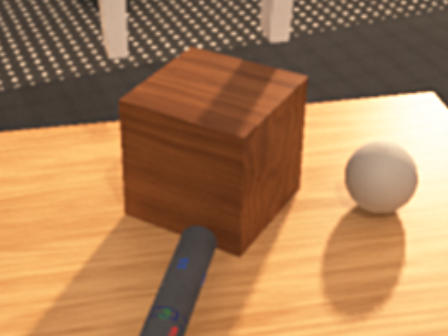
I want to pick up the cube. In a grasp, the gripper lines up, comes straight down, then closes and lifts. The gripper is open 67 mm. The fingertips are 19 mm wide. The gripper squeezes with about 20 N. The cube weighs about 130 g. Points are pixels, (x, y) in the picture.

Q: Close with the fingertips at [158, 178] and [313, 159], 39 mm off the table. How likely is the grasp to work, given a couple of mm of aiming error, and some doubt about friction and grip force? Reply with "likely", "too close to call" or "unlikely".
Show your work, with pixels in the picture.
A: Way in: clear.
The fingers overlap it by 21 mm from their tips.
They meet a corner or a slope.
That's too steep for friction to hold.
Answer: unlikely
